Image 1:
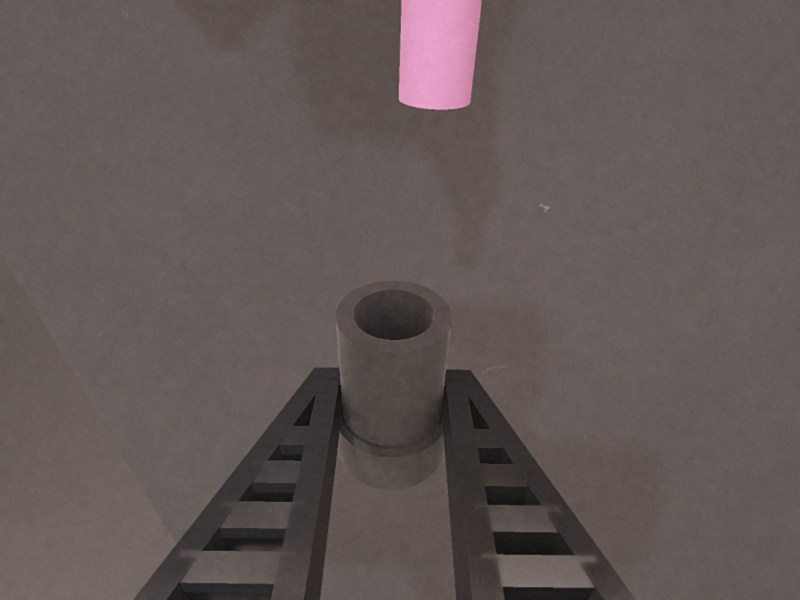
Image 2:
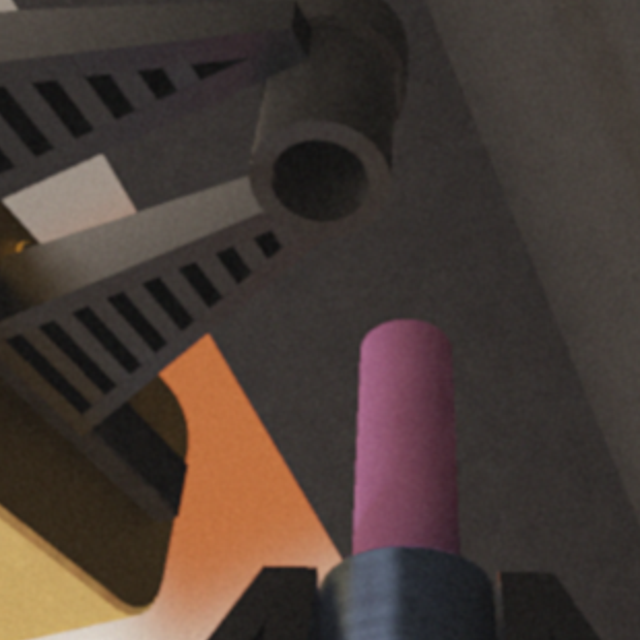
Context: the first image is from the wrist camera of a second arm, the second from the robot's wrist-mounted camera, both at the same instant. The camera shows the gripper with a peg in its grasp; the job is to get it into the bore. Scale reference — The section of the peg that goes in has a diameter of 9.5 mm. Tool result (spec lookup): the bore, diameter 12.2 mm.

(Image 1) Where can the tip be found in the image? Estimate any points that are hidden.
(434, 100)

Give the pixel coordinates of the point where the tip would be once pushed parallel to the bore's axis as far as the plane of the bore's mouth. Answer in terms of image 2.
(411, 186)

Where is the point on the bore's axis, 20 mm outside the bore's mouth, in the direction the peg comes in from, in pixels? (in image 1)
(396, 188)

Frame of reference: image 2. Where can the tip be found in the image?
(406, 352)

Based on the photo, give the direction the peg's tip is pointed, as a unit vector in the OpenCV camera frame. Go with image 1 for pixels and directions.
[-0.03, 0.81, 0.58]

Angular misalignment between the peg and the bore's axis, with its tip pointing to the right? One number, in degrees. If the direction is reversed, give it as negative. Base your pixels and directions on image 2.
-1

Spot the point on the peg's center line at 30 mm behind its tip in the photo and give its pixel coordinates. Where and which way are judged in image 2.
(406, 608)

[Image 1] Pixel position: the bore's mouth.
(393, 313)

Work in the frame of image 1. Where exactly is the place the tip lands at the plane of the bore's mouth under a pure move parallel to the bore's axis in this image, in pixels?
(423, 276)

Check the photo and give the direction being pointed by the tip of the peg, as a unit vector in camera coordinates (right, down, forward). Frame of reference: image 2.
[0.01, -0.76, 0.65]

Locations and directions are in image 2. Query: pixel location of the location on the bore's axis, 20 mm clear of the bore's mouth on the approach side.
(305, 293)

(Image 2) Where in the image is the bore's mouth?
(320, 182)

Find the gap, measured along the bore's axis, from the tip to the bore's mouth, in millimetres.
28 mm
